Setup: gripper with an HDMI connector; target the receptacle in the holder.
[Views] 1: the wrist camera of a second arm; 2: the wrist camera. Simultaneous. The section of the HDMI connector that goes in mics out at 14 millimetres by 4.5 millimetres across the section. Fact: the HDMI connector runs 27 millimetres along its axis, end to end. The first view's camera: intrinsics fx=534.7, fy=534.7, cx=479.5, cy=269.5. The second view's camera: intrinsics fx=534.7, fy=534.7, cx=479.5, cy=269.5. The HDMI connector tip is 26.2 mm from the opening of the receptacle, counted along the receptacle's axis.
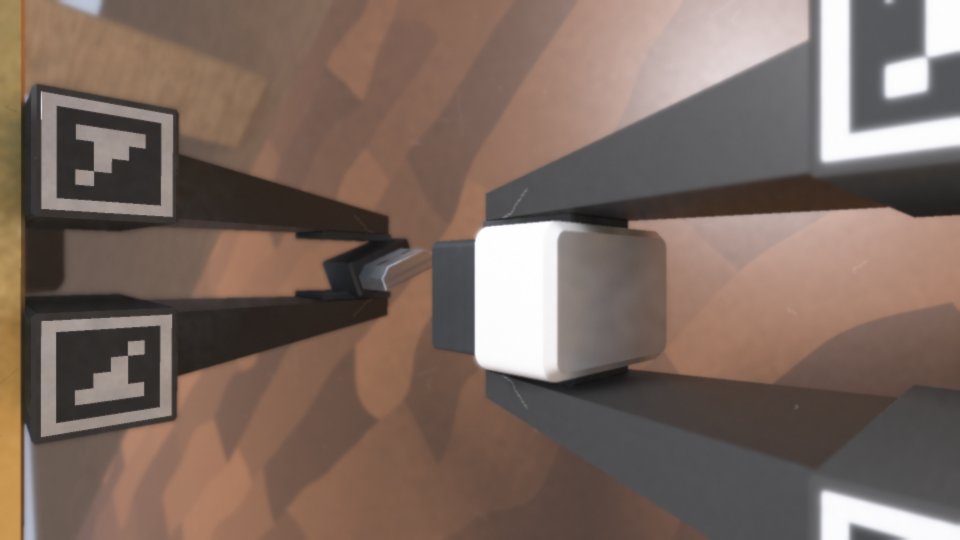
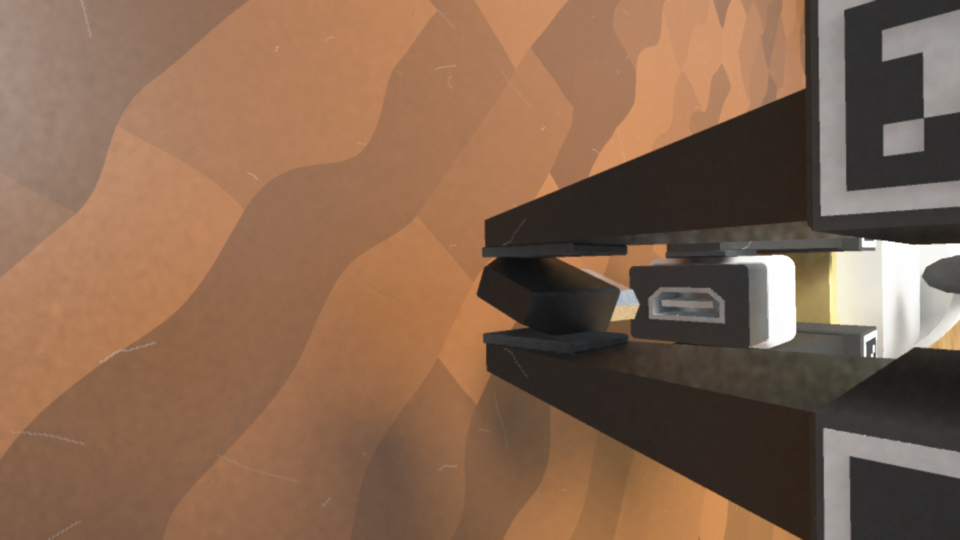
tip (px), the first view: [409, 267]
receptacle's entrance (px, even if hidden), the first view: [493, 292]
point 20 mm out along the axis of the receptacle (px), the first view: [420, 289]
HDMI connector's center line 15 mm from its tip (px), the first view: [370, 265]
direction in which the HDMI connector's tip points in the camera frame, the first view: [0.69, 0.04, -0.72]
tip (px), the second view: [606, 290]
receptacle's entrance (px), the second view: [684, 304]
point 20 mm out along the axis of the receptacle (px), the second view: [635, 312]
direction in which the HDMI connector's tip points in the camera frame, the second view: [0.72, 0.01, 0.69]
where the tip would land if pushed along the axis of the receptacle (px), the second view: [675, 283]
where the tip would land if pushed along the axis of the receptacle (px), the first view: [501, 267]

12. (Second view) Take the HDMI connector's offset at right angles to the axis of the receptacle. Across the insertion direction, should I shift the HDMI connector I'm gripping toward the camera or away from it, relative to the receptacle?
I should shift it toward the camera.

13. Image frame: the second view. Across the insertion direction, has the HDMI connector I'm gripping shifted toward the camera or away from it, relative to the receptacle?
It has shifted away from the camera.

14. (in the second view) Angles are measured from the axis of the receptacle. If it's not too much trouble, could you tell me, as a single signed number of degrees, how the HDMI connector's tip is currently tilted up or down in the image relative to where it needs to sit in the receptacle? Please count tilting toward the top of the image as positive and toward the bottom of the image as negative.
-2°

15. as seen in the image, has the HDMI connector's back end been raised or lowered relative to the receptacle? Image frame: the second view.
it's been raised.

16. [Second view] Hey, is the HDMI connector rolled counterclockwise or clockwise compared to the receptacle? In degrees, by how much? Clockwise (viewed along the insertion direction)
22° clockwise

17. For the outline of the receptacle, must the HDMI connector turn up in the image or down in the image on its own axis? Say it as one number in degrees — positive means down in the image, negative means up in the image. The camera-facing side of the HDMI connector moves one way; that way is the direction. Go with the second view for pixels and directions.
-22

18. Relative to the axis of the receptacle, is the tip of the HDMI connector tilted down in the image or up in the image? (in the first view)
down

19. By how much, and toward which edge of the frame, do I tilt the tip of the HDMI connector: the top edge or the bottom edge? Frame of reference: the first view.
2° toward the top edge
